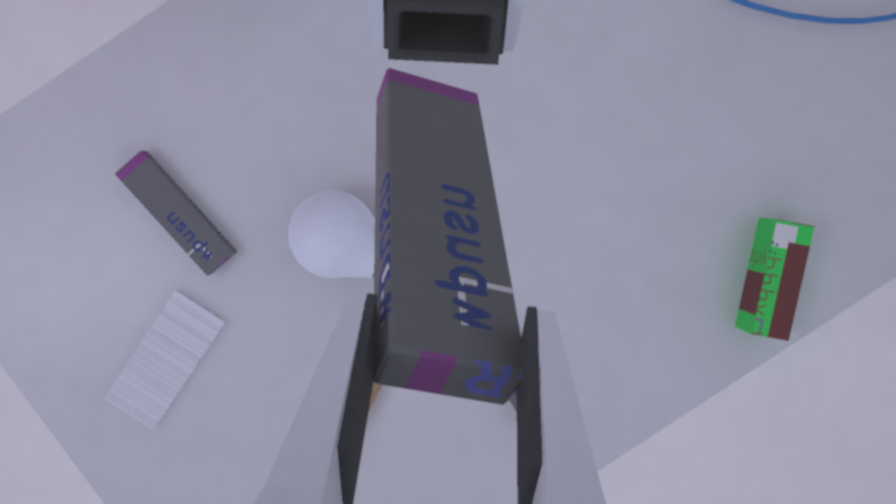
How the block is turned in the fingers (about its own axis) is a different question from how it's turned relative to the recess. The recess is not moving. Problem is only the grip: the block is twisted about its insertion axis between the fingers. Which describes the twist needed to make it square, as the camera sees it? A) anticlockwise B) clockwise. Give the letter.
A
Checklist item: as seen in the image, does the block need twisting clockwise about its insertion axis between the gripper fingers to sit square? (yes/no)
No
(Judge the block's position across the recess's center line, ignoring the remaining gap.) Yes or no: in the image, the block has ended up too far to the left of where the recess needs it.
Yes
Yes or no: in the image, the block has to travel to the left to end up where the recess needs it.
No
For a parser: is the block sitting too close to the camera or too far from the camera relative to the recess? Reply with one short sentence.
It is too far from the camera.
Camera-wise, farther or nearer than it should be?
Farther
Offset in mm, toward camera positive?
-3.6 mm
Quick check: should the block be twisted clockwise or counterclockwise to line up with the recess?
counterclockwise
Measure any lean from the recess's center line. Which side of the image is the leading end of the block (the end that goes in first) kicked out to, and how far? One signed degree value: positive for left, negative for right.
4°
